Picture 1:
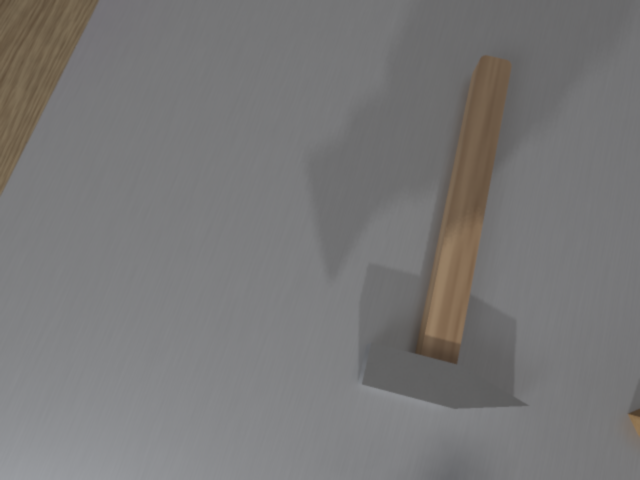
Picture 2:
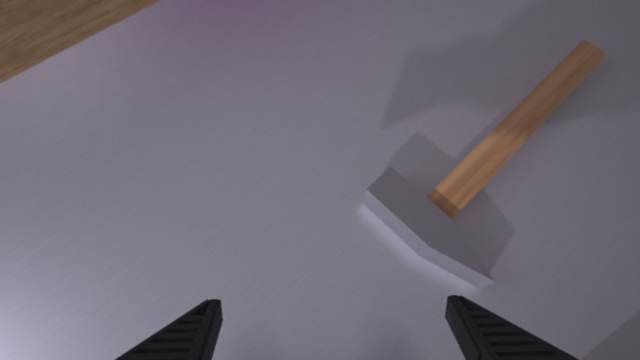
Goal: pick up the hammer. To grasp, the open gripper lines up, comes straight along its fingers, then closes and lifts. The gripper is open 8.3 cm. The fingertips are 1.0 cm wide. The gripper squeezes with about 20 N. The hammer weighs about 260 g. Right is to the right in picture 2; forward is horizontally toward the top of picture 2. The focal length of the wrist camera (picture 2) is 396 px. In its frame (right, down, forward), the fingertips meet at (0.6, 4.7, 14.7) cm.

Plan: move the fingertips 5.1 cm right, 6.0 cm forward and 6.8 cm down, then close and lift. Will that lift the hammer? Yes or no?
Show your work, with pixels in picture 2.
Open fingertips: (342, 217) and (481, 216)
Their height above the table: 0.9 cm
Way in: clear.
The fingers overlap it by 2.2 cm from their tips.
Width at the pads: 4.4 cm
Once gripped, the pads press on it about 5° from head-on.
Weight: about 260 g
Center of mass: (432, 209)
The pads can hold that.
Answer: Yes
